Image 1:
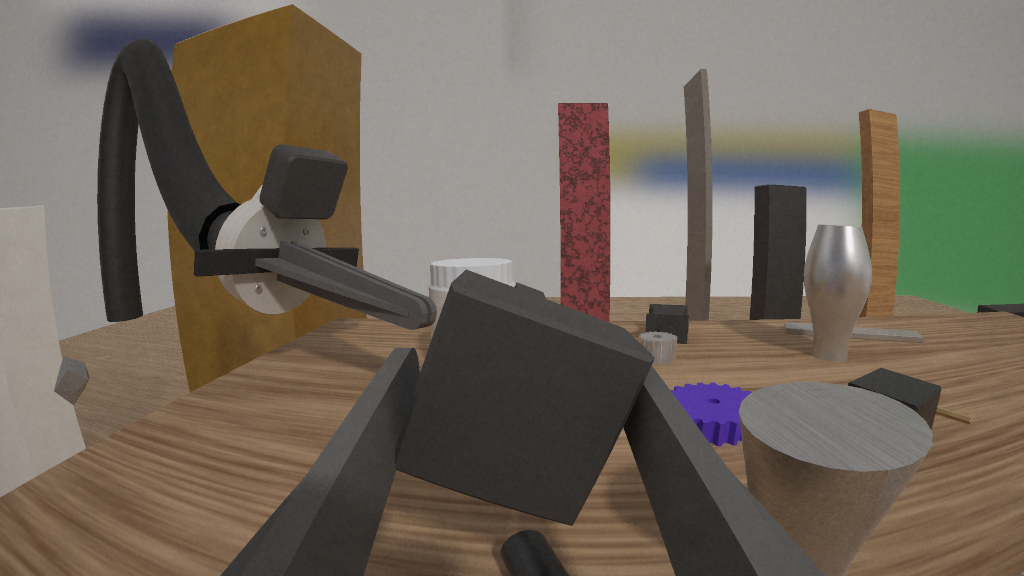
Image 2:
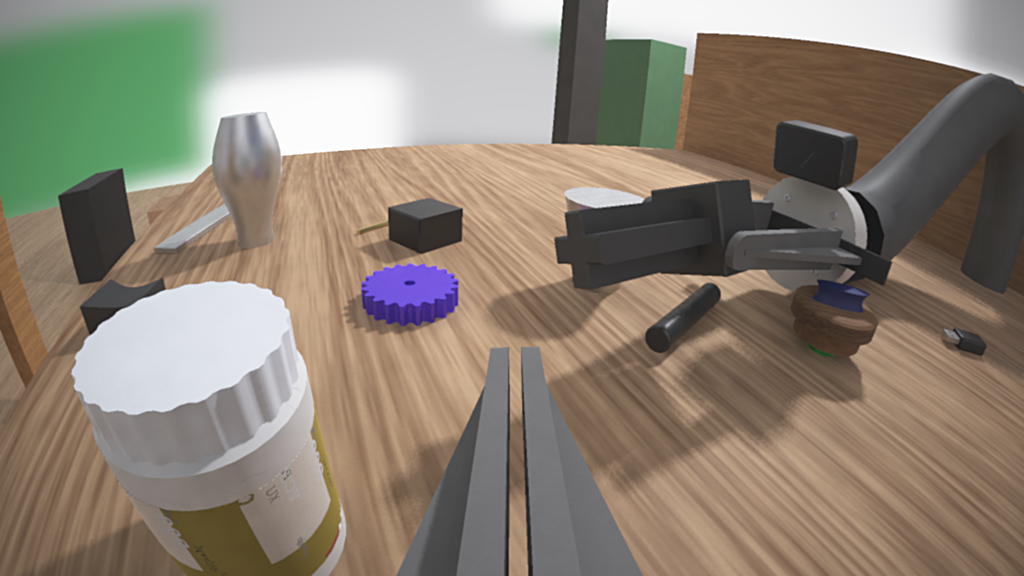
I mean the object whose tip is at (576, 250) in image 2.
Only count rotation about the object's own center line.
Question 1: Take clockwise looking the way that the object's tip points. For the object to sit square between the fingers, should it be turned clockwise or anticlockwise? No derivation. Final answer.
anticlockwise

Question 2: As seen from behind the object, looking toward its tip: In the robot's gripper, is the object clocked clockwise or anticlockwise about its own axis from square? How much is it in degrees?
21 deg clockwise
